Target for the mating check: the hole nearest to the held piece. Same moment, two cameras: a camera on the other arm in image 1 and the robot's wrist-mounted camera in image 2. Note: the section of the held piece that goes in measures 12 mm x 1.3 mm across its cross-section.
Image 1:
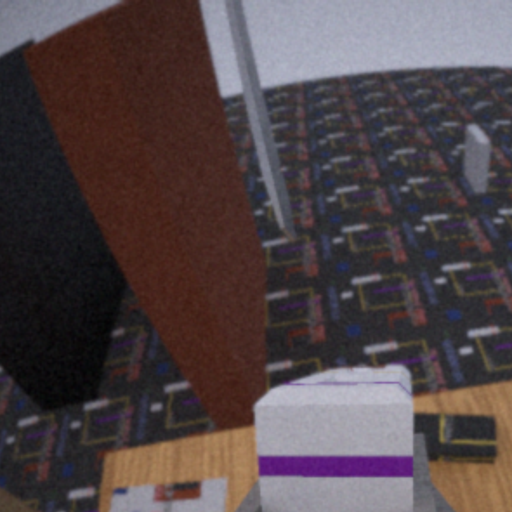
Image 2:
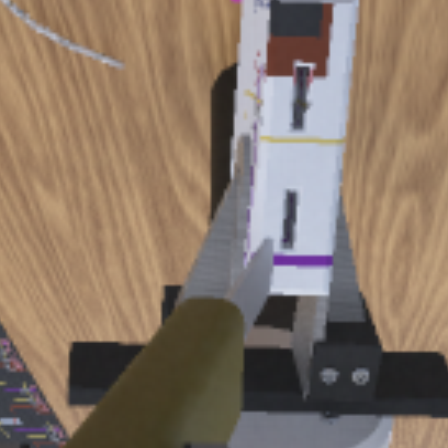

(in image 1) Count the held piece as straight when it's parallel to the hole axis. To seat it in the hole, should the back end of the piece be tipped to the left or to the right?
right
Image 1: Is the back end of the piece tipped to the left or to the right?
left
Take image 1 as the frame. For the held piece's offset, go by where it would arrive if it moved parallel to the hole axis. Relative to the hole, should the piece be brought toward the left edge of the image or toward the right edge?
It should be brought toward the right edge.
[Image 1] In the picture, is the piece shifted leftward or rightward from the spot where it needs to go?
It's shifted leftward.
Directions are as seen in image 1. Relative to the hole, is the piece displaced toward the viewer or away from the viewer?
Toward the viewer
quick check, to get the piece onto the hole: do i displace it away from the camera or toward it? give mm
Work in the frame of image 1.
away from the camera, 2.6 mm
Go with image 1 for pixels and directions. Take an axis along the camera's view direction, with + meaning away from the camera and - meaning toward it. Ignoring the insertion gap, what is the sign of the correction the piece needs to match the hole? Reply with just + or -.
+
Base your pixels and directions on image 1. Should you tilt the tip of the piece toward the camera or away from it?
away
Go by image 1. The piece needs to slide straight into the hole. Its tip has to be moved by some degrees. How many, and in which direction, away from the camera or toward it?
3.3 degrees, away from the camera.
